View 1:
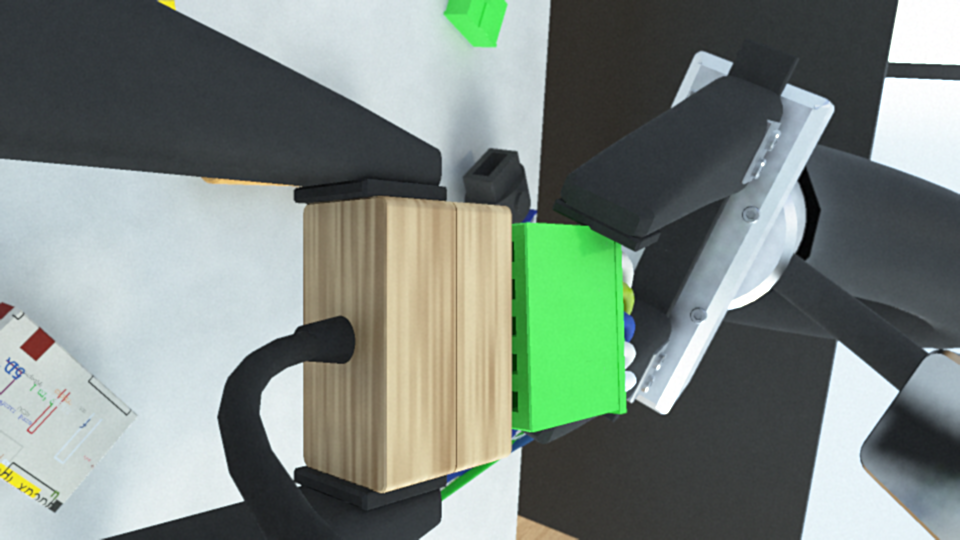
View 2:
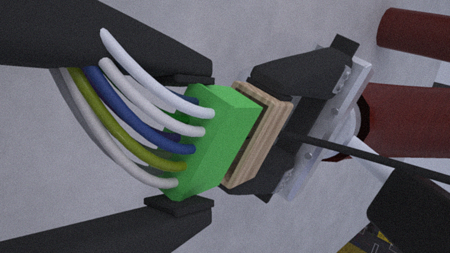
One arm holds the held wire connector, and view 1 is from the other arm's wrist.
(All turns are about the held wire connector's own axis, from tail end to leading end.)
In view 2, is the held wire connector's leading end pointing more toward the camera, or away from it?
Away
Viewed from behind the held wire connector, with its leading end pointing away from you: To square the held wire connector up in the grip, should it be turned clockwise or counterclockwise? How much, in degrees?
Counterclockwise, 31°
